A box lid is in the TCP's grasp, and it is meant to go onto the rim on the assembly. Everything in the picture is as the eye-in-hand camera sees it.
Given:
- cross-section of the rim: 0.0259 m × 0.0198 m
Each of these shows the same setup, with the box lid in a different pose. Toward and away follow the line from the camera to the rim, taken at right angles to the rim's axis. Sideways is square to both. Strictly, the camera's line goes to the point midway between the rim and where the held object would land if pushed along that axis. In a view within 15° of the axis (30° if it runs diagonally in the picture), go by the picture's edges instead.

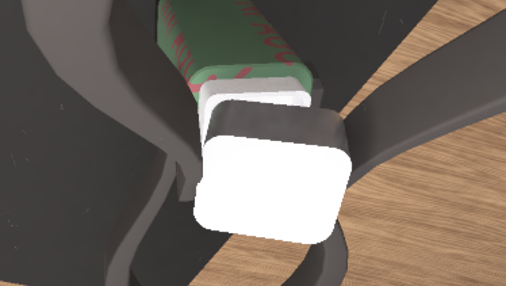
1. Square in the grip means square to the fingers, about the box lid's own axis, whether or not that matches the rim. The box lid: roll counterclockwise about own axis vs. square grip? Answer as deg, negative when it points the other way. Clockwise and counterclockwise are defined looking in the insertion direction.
-5

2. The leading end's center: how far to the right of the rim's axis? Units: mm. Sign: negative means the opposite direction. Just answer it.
1.1

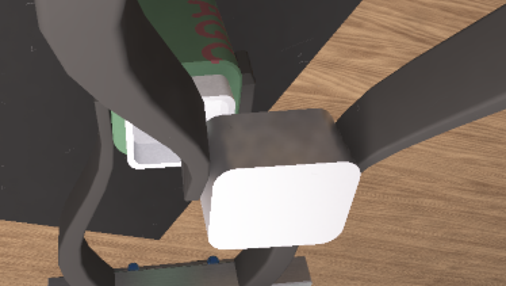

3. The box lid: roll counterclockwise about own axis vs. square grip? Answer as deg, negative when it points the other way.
0

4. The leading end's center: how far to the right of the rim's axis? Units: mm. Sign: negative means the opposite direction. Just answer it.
17.1

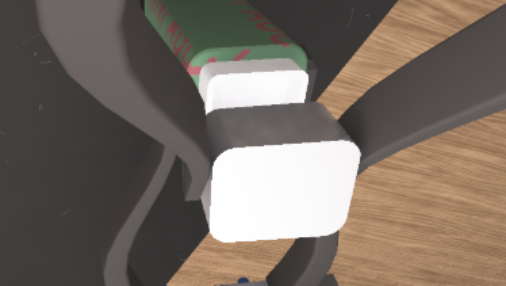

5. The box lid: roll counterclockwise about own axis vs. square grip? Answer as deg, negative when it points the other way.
0

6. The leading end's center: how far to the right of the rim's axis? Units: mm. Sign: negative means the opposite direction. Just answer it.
-5.0

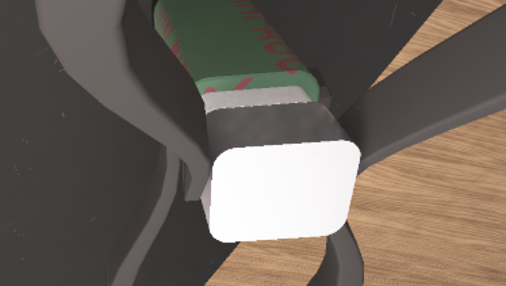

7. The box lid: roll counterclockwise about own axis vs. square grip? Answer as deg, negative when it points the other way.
0

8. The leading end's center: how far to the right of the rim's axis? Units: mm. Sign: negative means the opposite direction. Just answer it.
0.0

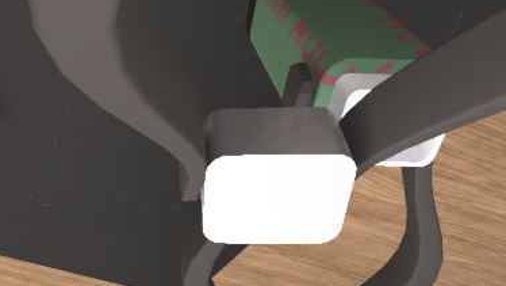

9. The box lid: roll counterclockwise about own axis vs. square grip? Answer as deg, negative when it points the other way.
0

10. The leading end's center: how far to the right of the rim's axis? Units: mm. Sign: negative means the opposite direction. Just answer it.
-26.0

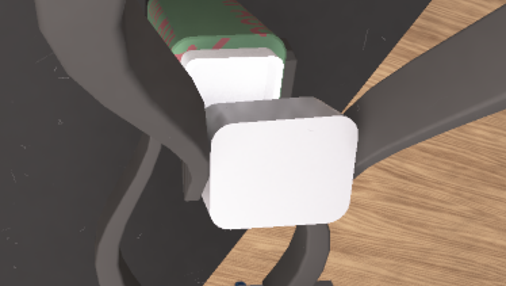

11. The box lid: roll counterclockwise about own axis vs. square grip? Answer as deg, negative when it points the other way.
0

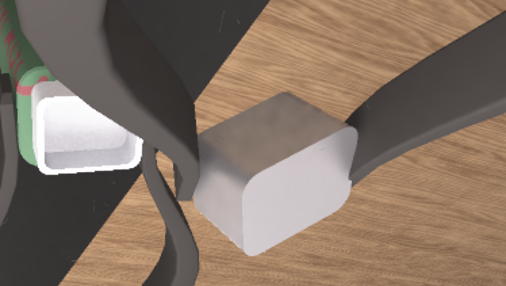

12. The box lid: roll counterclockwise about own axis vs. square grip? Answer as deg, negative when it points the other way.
8

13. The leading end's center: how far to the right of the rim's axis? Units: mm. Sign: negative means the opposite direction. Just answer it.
26.8

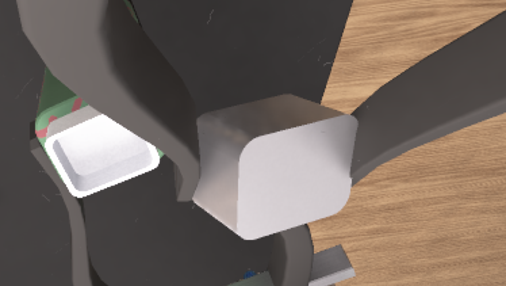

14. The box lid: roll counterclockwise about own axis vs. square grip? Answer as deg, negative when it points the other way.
1

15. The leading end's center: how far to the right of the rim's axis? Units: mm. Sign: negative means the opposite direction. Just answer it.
33.7
